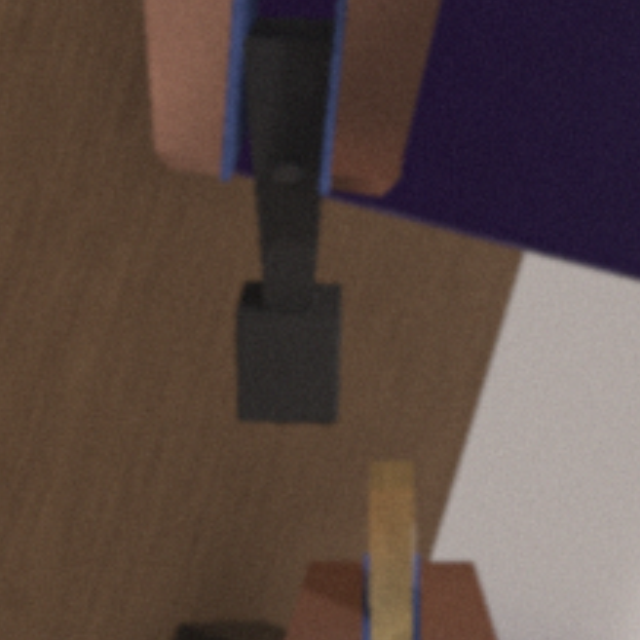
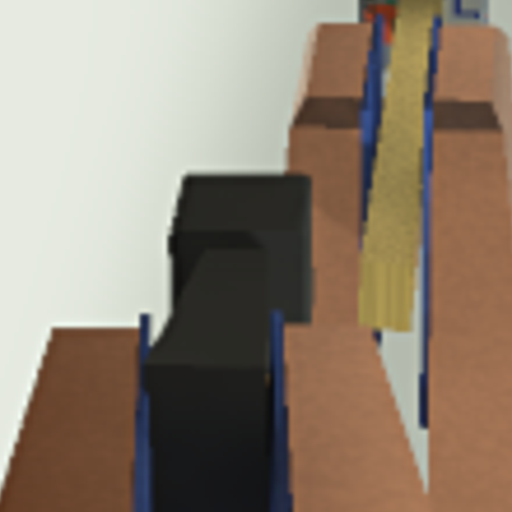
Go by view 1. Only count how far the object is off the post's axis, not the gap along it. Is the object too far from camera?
Yes
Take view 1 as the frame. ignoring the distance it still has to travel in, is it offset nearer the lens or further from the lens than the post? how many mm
further from the lens, 6.6 mm
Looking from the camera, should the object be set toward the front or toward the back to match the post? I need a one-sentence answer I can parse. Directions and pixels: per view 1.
It should be set toward the front.
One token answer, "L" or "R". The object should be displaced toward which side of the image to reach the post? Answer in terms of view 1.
R
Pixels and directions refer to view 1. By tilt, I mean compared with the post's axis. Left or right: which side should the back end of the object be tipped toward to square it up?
Left
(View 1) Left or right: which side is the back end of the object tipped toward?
Right
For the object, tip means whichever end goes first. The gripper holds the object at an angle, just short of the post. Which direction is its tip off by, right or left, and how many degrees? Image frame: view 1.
Left, 2 degrees
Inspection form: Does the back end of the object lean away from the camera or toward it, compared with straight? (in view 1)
The back end leans 3° away from the camera.
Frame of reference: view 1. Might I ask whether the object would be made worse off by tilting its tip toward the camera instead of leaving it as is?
Yes
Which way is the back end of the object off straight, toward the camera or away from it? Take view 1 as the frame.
Away from the camera, by 3°.
